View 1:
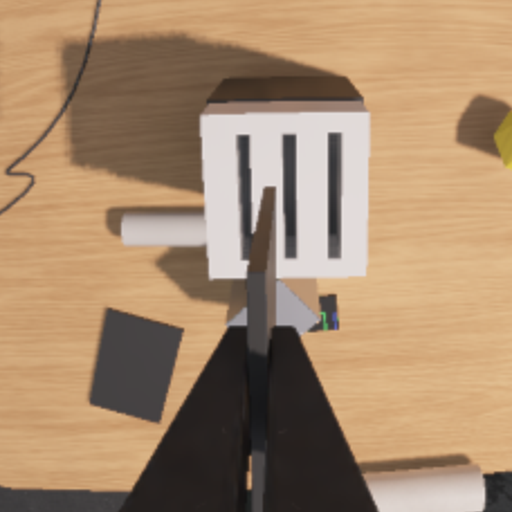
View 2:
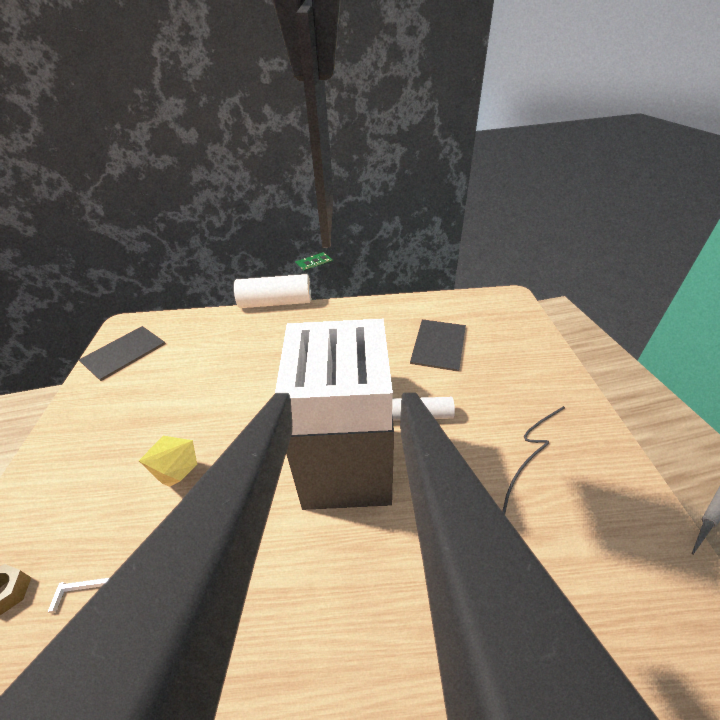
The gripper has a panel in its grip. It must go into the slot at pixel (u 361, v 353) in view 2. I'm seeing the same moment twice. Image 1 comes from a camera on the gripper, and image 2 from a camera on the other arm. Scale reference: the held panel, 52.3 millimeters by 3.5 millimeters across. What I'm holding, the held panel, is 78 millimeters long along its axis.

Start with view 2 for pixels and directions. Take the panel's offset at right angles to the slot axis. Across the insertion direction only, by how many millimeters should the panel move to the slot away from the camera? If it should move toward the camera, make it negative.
+2 mm
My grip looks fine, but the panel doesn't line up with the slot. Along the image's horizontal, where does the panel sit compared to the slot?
To the left of it.
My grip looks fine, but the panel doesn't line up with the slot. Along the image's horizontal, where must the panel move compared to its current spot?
To the right of it.
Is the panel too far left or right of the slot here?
left
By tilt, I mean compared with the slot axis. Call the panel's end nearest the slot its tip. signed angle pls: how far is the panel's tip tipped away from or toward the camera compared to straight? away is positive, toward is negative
+4°
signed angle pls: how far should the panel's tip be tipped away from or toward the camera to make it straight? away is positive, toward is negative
-4°
